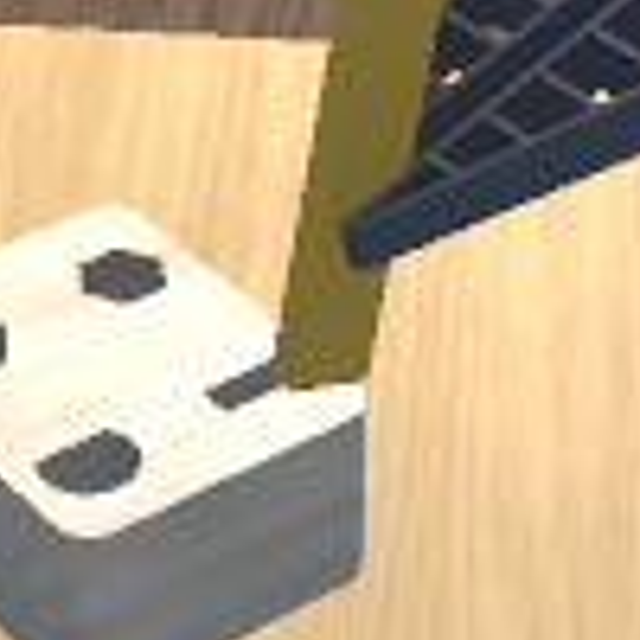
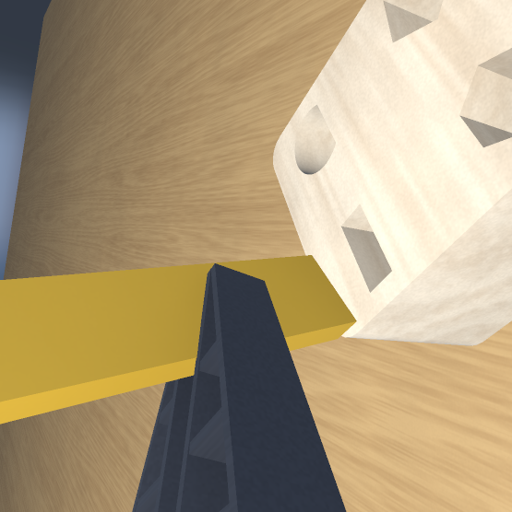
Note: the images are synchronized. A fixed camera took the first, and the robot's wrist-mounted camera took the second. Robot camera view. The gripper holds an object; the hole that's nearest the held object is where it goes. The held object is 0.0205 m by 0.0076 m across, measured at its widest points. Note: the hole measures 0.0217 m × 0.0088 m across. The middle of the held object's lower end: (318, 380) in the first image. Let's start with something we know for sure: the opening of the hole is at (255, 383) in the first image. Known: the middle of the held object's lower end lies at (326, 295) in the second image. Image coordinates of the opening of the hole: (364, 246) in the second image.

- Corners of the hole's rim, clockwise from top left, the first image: (200, 392), (283, 353), (309, 374), (226, 413)
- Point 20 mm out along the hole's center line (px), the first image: (254, 304)
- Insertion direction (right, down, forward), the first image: [-0.06, 0.72, 0.69]
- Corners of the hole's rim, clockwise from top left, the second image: (359, 203), (392, 270), (370, 292), (341, 226)
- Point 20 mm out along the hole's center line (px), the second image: (298, 236)
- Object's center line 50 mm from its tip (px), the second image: (163, 322)
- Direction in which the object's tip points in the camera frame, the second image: [0.74, -0.02, 0.68]
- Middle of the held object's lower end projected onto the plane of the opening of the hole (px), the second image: (344, 297)
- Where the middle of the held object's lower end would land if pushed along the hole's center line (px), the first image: (318, 402)

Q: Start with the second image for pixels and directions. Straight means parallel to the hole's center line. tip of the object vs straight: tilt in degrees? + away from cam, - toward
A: +16°

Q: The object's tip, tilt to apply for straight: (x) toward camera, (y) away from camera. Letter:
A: x

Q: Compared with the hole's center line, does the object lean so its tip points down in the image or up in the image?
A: Up

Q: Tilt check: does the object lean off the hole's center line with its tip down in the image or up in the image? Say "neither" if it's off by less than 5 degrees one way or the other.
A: Up

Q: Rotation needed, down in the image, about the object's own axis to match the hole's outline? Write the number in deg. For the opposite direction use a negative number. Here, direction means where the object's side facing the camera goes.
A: +1

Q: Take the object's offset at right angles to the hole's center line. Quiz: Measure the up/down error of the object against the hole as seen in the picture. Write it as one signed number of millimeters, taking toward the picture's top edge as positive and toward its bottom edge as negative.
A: -13.4 mm

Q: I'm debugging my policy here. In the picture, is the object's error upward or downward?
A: Downward

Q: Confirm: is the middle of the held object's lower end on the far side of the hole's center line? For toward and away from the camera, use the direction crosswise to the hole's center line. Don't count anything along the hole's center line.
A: Yes

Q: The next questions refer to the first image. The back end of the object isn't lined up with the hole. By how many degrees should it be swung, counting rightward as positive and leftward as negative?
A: -10°

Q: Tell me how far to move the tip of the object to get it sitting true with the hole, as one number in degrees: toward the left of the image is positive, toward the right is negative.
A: -10°
